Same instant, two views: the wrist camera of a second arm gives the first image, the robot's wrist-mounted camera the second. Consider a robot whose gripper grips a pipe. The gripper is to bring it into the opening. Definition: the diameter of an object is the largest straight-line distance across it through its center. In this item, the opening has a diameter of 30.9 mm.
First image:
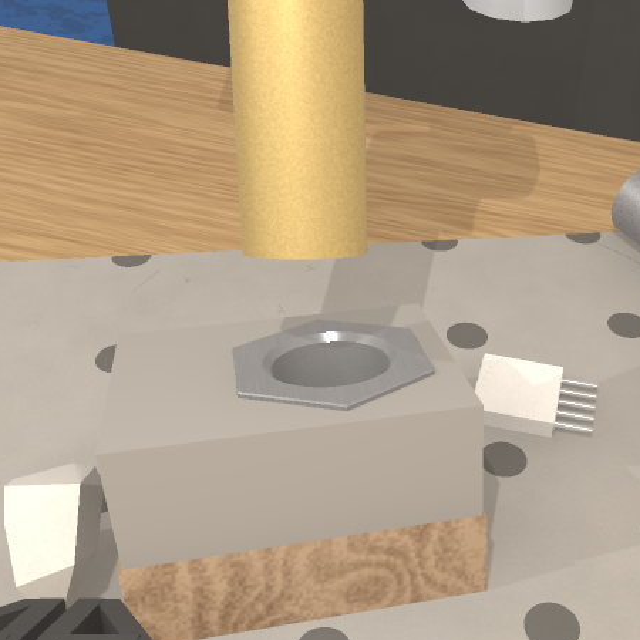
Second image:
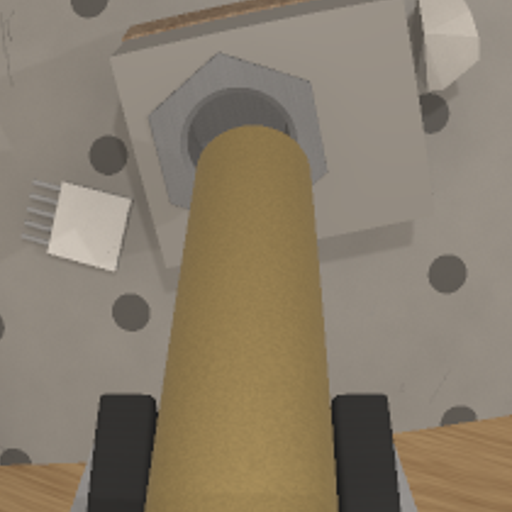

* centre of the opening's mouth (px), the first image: (330, 357)
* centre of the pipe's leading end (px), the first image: (305, 252)
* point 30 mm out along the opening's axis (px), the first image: (321, 244)
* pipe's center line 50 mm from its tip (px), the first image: (296, 28)
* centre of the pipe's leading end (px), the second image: (253, 176)
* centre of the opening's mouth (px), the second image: (238, 144)
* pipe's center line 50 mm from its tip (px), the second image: (249, 300)
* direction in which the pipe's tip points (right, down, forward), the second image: [0.03, -0.53, 0.85]
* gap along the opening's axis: 28.0 mm
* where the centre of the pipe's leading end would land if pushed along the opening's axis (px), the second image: (252, 145)
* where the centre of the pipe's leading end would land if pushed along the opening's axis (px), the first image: (314, 357)
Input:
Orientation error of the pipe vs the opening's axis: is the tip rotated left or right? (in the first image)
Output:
left
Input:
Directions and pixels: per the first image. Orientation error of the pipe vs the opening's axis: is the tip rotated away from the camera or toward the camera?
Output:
toward
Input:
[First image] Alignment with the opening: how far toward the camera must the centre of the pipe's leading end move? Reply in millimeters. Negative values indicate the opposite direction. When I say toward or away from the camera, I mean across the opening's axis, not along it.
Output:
0.7
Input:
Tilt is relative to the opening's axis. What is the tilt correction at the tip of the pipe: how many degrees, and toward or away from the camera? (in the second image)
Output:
11° away from the camera
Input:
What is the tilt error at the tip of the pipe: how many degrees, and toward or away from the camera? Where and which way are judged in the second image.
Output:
11° toward the camera
